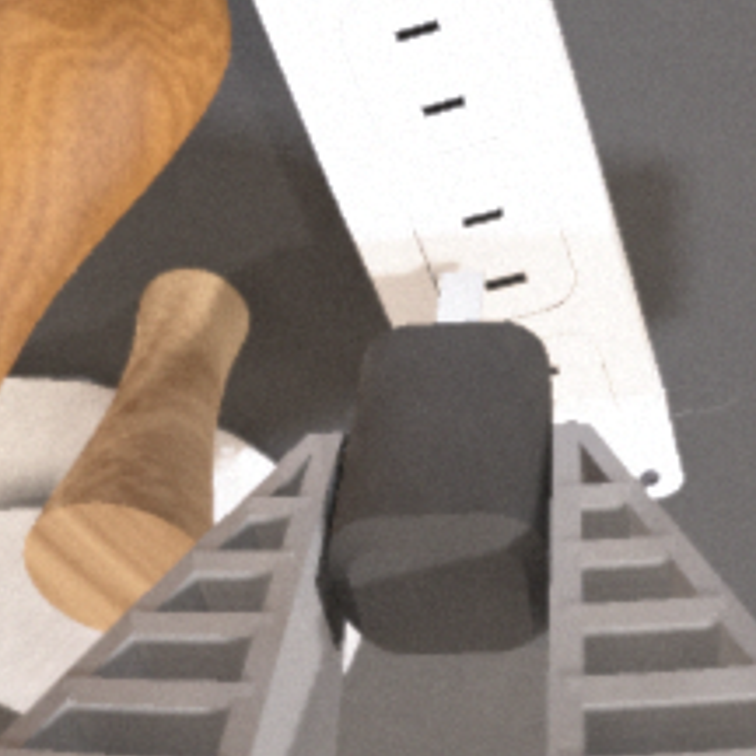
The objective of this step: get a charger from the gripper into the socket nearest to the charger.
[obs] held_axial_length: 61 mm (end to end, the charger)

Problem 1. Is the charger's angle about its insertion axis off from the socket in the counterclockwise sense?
No.

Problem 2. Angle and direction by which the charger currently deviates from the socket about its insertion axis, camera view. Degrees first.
11° clockwise

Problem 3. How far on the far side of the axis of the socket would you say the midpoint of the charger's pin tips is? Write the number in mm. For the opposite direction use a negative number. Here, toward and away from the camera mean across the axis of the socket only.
6.4

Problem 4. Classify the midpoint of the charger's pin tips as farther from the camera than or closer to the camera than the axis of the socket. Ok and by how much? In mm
farther, 6.4 mm

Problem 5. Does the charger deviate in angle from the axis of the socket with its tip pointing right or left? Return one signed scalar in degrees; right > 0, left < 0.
3
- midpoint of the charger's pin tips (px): [468, 307]
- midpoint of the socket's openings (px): [494, 250]
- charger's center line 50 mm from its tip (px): [447, 540]
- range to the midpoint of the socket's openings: 19.2 cm
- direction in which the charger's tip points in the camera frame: [0.00, -0.57, 0.82]
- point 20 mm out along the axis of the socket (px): [497, 324]
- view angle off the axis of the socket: 33°
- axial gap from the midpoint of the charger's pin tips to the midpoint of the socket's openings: 6.6 mm
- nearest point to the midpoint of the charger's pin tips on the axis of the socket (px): [495, 273]
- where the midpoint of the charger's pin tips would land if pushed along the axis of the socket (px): [468, 284]
